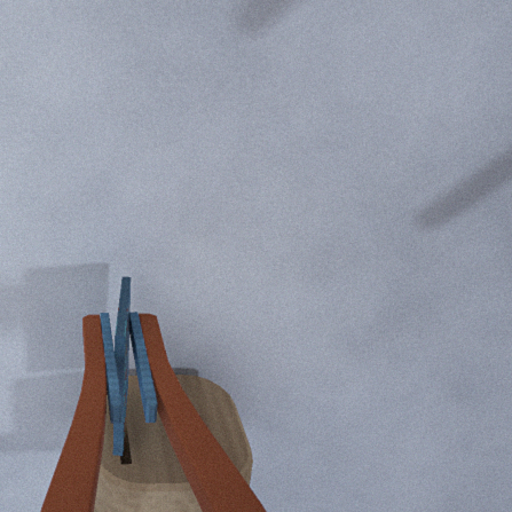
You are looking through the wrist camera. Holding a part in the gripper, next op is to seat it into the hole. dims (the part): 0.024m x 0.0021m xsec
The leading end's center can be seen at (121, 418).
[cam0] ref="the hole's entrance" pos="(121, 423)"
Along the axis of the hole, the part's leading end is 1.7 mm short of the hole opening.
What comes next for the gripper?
Roll the part 9° counterclockwise, as seen from its rear end. Then slide it straight in.
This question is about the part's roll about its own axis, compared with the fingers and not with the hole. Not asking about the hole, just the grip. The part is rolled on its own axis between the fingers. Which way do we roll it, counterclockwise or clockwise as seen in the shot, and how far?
Counterclockwise, 9°
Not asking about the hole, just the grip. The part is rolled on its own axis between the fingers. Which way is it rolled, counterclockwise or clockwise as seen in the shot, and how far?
Clockwise, 9°
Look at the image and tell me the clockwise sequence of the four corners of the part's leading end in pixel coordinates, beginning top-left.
(120, 385), (128, 385), (122, 456), (113, 455)
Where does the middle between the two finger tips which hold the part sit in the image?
(118, 320)
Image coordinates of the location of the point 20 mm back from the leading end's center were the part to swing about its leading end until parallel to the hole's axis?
(122, 350)
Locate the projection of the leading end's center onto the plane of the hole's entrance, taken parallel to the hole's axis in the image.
(121, 423)
